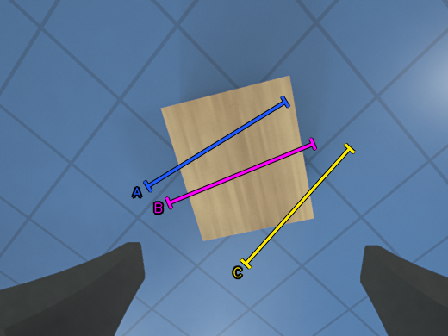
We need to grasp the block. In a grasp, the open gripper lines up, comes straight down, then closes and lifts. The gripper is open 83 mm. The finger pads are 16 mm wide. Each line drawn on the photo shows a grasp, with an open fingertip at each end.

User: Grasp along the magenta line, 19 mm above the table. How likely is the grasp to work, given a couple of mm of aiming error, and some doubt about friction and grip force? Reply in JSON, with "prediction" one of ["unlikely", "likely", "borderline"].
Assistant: {"prediction": "likely"}
